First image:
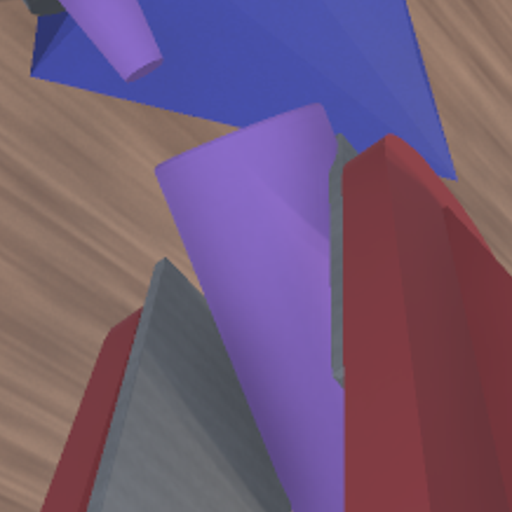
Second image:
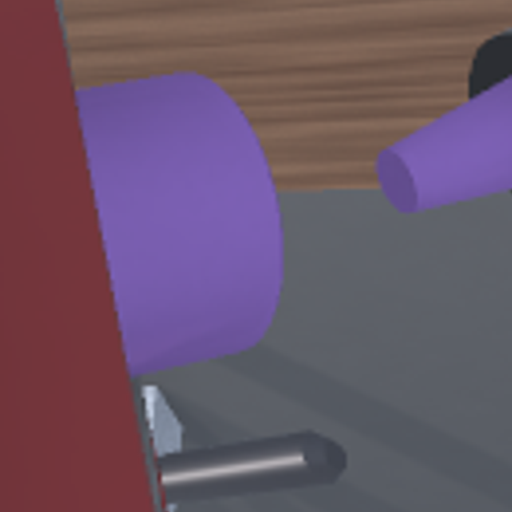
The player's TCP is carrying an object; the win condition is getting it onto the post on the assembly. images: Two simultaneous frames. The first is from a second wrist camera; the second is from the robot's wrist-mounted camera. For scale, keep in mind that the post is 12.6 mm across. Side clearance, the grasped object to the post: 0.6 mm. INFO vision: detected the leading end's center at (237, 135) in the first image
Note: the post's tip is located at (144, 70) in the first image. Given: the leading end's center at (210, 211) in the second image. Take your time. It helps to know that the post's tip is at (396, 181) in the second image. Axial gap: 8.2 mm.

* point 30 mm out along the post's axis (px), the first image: (328, 368)
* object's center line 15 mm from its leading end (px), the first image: (298, 286)
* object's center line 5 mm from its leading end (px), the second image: (134, 226)
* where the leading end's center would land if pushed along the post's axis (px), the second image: (329, 164)
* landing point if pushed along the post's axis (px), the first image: (190, 59)

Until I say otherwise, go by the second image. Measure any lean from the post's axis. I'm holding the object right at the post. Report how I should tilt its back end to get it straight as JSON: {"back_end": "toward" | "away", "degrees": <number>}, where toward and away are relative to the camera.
{"back_end": "away", "degrees": 5.6}

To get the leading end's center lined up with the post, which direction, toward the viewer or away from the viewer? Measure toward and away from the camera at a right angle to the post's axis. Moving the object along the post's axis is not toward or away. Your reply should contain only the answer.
toward

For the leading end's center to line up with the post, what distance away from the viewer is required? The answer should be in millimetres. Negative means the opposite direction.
-7

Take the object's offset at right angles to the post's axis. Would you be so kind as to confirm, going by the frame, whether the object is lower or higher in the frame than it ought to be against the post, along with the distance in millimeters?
Higher, 2 mm

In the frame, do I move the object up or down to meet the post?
down

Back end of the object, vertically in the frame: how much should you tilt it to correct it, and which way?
8.9°, down

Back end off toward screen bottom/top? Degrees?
Toward screen top, 8.9°

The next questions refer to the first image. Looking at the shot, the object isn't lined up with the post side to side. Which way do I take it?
Left

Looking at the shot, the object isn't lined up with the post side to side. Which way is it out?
Right

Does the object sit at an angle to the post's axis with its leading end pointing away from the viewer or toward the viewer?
toward

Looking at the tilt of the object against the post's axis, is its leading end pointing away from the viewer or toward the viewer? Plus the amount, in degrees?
3.8° toward

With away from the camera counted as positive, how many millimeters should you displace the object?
-6 mm

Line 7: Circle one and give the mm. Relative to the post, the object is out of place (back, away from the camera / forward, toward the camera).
Back, away from the camera, 6 mm
